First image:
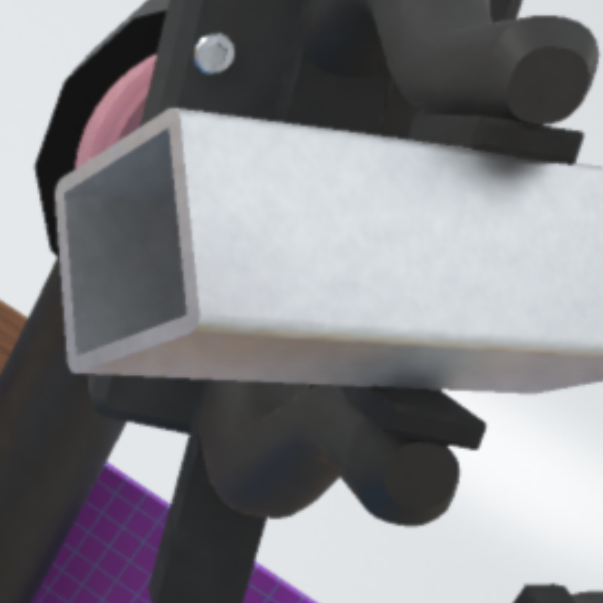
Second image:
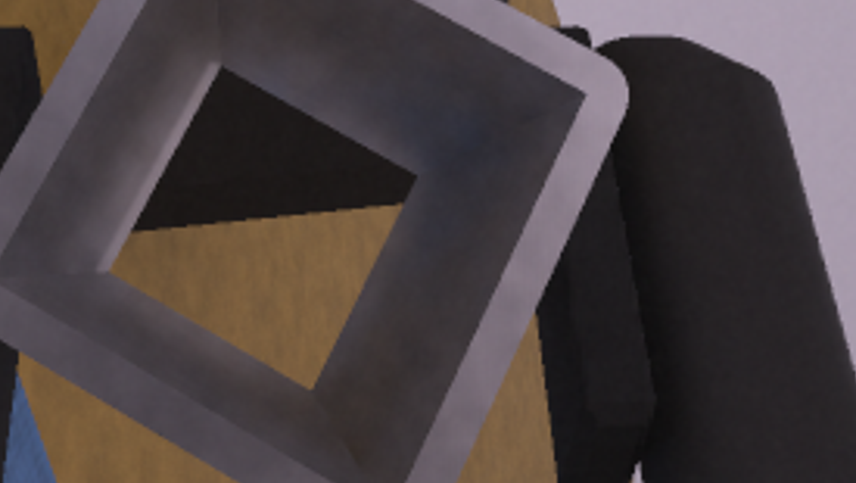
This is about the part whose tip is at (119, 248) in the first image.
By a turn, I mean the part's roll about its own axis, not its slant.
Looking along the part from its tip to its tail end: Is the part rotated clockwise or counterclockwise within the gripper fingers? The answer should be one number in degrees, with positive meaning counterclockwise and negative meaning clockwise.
29
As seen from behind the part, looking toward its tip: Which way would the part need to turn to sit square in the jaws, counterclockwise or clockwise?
Counterclockwise
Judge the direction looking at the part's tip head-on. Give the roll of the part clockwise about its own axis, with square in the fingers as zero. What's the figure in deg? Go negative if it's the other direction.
-29
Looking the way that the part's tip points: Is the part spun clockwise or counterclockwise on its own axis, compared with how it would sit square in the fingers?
Clockwise
